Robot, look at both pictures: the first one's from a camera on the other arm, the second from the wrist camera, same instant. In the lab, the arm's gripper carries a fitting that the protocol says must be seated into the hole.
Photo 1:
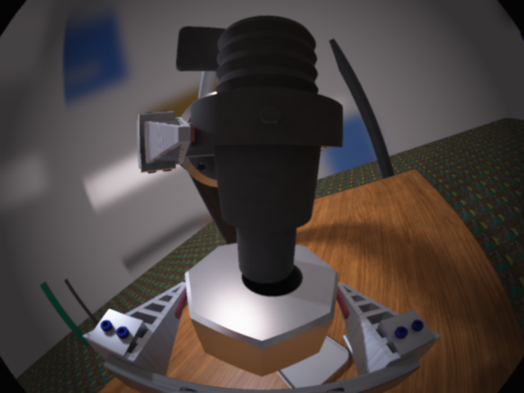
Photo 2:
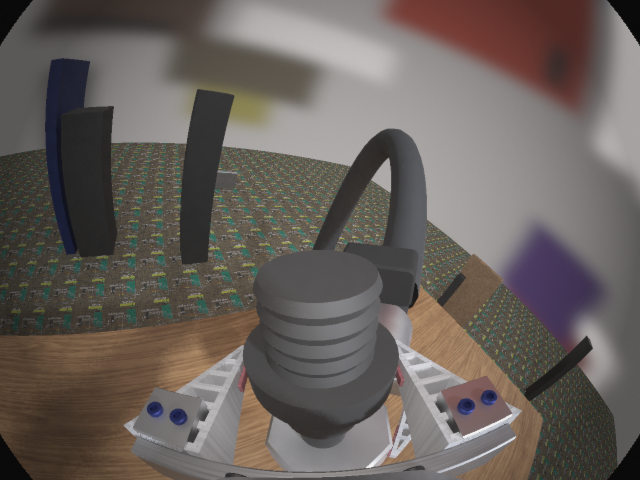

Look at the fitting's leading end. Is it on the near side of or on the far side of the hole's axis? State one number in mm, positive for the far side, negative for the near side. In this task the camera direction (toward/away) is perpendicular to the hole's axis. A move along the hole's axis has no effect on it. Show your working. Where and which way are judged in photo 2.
Photo 2: tip at (323, 429), hole at (322, 423)
Photo 1: tip at (266, 266), hole at (272, 275)
Let g be the gap along the axis, d the offset away from photo 2's camera, and s the offset to the right in photo 2
s ≈ 0.2 mm
In photo 2 it looks -4.1 mm out along the axis: 0.47 g + 0.89 d = -4.1
In photo 1 it looks 4.1 mm out along the axis: 0.77 g - 0.54 d - 0.33 s = 4.1
Solving: g = 1.6 mm, d = -5.4 mm
So: -5.4
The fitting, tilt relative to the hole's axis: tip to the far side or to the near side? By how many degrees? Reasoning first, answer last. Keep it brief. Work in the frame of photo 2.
Tip at (323, 429)
50 mm back along its center line: (320, 376)
If it were straight, that would be at (320, 376)
The difference has a component of 0.0 px to the near side
At about 1.87 px/mm, that's 0.0 / 1.87 = 0.0 mm
Its back end leans asin(0.0 / 50) = 0° that way
So: 0°
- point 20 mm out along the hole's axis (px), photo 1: (273, 236)
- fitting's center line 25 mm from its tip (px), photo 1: (266, 216)
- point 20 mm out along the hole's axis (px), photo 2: (321, 405)
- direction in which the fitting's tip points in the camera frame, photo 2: [0.03, 0.95, 0.30]
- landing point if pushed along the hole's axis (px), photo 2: (323, 431)
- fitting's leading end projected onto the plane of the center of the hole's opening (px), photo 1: (266, 269)
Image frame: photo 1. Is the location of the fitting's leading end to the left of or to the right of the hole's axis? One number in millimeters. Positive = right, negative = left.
-2.8
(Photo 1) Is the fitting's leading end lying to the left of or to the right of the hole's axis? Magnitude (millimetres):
2.8 mm left
